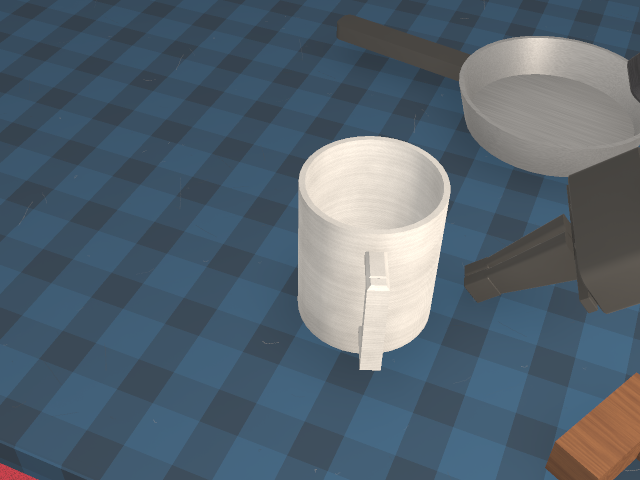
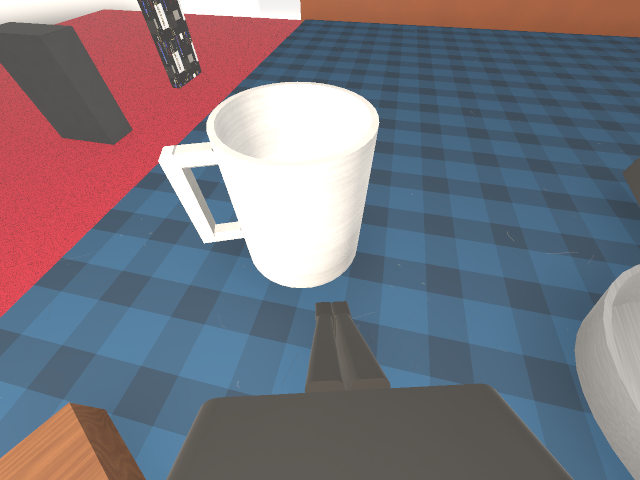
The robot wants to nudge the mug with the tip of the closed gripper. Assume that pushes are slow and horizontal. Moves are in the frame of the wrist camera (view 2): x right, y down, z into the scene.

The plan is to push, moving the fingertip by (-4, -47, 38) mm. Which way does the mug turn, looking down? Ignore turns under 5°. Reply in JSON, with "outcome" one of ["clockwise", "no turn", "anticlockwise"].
{"outcome": "anticlockwise"}

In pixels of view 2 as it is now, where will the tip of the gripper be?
(324, 239)

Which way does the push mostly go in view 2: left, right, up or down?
up

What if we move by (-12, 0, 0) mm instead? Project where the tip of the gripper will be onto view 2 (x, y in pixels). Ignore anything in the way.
(312, 314)

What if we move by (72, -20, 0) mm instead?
(448, 281)
